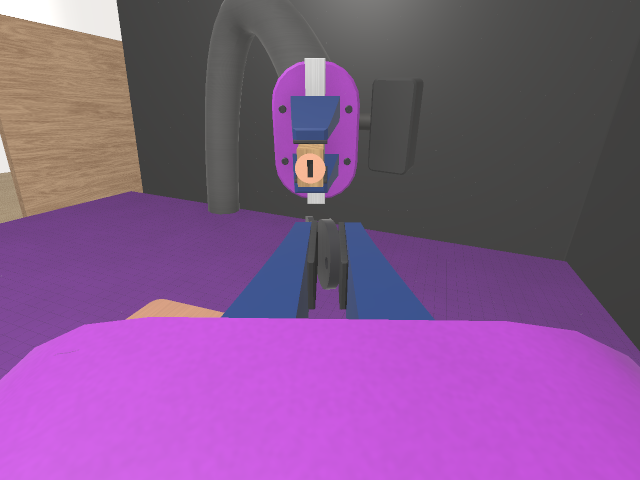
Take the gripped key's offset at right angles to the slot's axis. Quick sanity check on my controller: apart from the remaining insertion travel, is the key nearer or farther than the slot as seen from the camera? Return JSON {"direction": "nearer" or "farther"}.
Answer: {"direction": "farther"}

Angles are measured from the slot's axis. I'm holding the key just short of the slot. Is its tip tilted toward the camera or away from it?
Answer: Away from the camera.

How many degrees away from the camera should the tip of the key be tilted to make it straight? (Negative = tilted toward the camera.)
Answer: -6°

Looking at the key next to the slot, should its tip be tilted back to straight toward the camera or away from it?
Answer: Its tip should be tilted back toward the camera.

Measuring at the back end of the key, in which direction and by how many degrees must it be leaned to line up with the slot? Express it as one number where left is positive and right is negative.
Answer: +13°

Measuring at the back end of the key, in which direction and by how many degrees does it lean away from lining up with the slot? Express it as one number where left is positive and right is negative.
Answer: -13°

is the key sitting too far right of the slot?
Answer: yes
